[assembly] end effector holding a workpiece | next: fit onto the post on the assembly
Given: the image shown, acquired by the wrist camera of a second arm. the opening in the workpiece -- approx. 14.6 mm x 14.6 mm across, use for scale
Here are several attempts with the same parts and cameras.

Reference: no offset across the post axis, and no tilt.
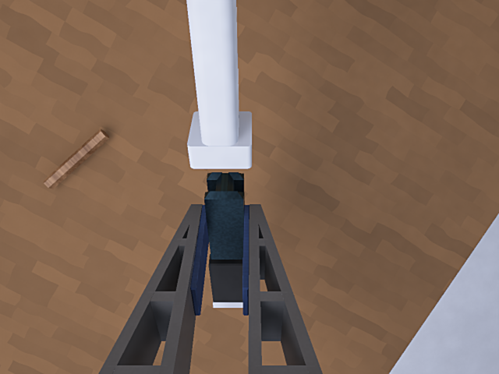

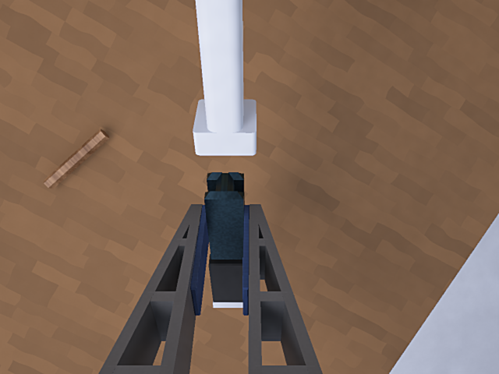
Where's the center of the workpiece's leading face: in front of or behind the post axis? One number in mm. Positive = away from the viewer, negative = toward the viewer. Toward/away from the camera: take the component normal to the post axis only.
3.9

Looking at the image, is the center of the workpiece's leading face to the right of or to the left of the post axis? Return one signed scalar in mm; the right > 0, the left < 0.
1.7

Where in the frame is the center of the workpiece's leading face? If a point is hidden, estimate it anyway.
(227, 137)

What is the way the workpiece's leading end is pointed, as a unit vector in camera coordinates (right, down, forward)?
[0.00, 0.73, 0.68]

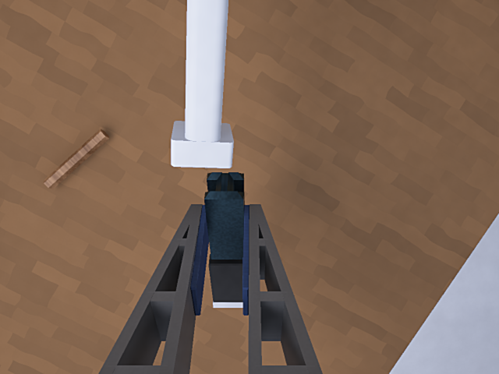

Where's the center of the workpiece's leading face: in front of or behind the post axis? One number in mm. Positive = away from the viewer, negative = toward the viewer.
2.3

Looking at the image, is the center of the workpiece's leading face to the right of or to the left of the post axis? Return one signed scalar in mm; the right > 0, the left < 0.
-7.0

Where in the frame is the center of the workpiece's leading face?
(201, 156)

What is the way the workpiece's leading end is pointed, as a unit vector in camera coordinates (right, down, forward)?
[-0.09, 0.89, 0.44]

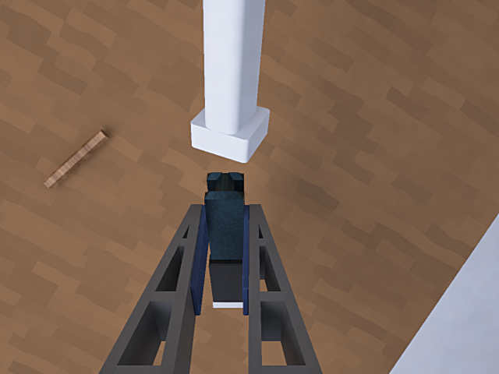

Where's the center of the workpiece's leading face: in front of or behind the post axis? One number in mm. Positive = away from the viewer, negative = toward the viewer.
1.6

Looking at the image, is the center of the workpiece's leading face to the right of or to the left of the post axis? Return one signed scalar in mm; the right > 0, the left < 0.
2.8

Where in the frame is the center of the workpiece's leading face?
(230, 139)

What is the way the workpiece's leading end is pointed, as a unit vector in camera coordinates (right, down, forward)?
[-0.07, 0.74, 0.67]

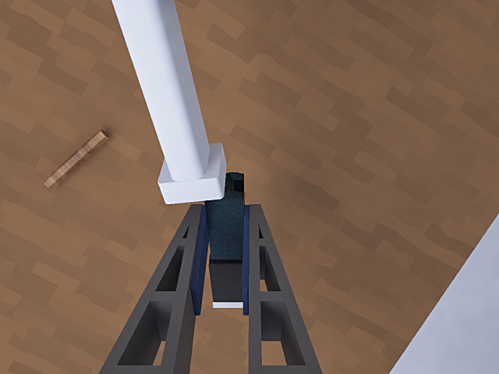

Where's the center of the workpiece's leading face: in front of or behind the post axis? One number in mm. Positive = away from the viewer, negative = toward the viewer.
-3.6

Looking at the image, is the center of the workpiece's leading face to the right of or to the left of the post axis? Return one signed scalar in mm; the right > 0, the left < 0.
-9.3

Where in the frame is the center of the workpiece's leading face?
(197, 183)

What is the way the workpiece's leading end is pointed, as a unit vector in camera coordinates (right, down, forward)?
[0.13, 0.77, 0.62]

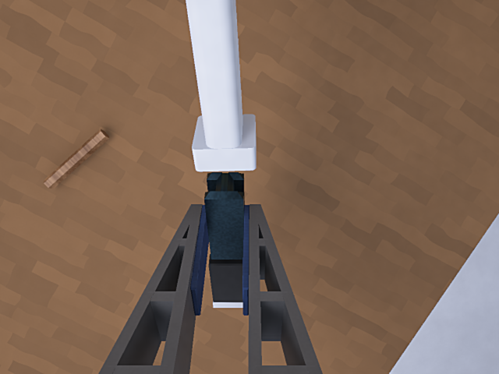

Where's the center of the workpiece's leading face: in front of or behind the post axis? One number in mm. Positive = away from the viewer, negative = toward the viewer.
0.4

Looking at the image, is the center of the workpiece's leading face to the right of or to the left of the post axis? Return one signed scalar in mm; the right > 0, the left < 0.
1.5

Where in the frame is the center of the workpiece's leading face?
(227, 153)

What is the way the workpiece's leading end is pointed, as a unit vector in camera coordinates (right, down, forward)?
[0.04, 0.75, 0.66]

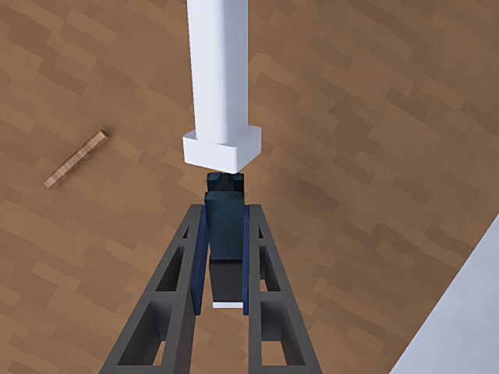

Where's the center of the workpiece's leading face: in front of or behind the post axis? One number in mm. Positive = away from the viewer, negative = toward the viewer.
-0.4

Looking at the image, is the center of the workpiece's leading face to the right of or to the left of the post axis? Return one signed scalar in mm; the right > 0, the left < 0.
0.3

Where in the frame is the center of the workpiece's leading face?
(223, 157)

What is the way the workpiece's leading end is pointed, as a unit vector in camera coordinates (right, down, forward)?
[0.00, 0.88, 0.47]

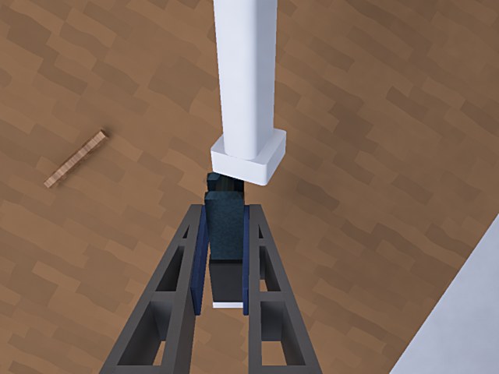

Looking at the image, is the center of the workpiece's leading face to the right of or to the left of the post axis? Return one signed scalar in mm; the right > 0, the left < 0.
8.9

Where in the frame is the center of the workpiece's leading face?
(249, 161)

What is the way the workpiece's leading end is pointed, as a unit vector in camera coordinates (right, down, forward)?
[0.01, 0.74, 0.68]
